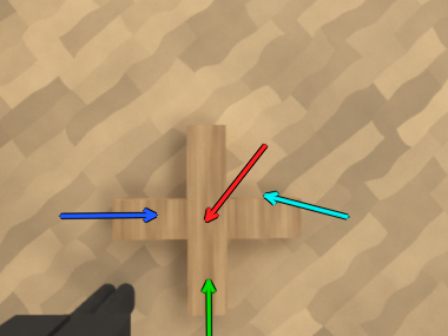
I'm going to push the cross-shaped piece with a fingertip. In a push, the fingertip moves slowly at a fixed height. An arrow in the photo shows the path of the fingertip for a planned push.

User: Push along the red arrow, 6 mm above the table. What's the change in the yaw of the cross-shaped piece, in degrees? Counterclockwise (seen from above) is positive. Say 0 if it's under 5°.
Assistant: 0
